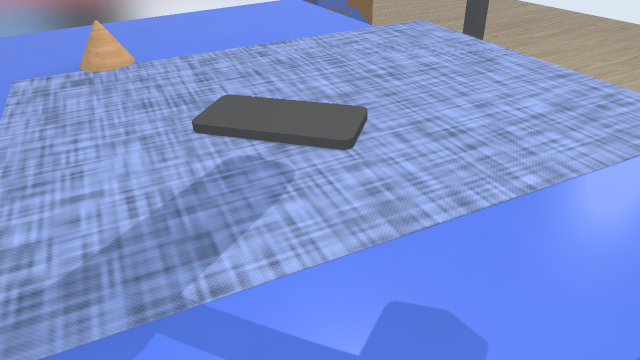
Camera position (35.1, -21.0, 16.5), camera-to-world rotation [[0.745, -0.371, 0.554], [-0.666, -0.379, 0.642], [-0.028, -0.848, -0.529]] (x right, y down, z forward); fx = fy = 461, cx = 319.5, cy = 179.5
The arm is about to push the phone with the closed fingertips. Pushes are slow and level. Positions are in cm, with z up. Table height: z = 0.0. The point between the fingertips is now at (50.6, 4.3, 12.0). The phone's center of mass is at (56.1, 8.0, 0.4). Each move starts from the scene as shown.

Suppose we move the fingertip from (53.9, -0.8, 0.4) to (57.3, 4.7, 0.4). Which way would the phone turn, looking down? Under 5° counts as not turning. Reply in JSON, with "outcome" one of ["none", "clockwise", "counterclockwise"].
{"outcome": "counterclockwise"}

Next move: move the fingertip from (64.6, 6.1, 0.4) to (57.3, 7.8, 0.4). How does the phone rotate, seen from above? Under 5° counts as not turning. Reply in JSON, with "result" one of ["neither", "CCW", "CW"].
{"result": "CW"}
